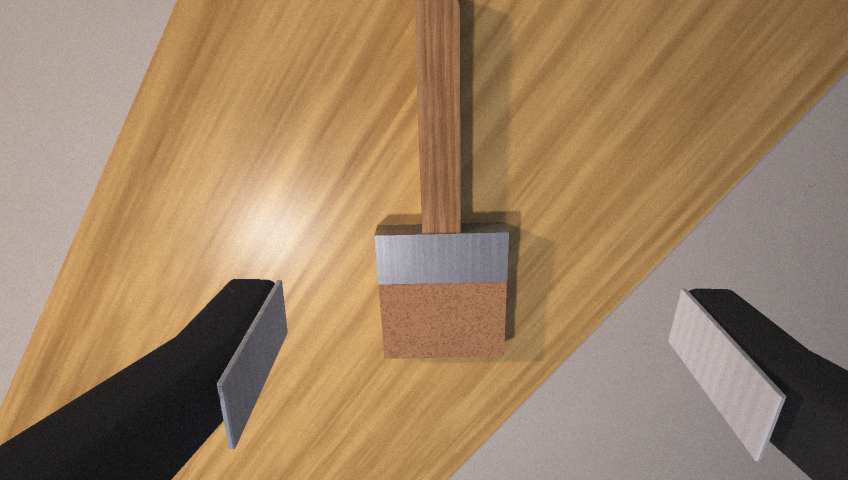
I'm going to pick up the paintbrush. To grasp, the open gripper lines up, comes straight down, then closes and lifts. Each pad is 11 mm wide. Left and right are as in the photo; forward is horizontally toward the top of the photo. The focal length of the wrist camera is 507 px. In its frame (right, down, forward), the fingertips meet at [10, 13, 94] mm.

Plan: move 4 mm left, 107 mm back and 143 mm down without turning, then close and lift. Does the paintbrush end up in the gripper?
Yes

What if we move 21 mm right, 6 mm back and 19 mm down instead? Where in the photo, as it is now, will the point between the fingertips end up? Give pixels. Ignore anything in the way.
[566, 291]

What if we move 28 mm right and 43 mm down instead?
[573, 224]

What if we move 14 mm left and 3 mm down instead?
[401, 303]
